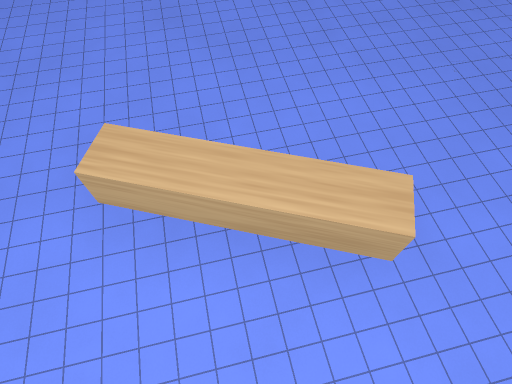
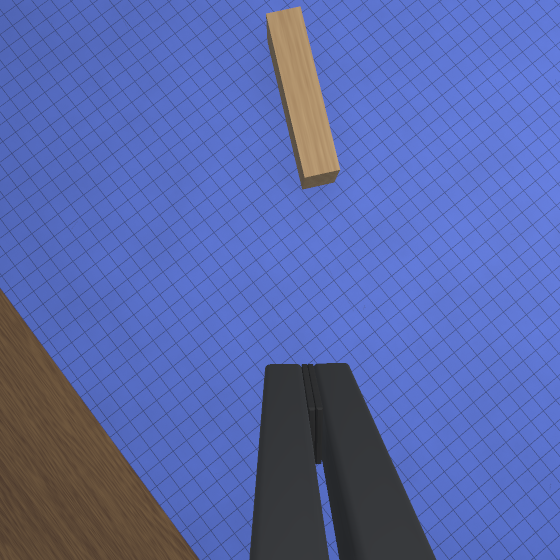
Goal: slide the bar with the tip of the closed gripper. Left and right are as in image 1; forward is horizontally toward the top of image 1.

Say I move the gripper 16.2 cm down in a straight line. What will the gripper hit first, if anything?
Nothing
